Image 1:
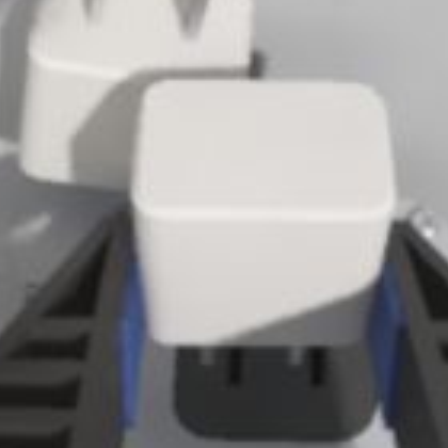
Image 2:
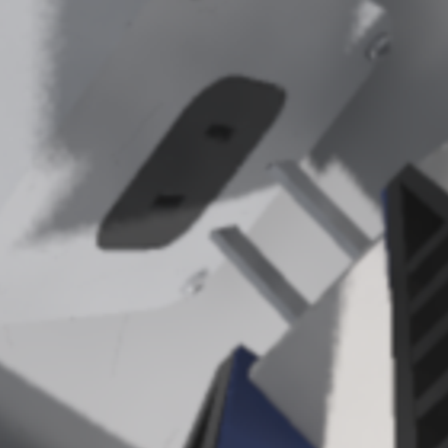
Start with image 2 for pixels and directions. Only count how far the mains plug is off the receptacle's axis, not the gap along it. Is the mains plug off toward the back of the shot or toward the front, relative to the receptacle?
Toward the front

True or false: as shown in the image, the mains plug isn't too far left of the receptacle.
True

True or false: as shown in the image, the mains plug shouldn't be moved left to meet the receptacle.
False

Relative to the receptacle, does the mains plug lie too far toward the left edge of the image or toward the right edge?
It lies too far toward the right edge.

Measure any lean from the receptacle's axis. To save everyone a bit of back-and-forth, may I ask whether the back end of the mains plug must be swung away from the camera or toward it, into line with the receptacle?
Toward

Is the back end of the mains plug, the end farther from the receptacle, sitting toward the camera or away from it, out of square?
Away from it
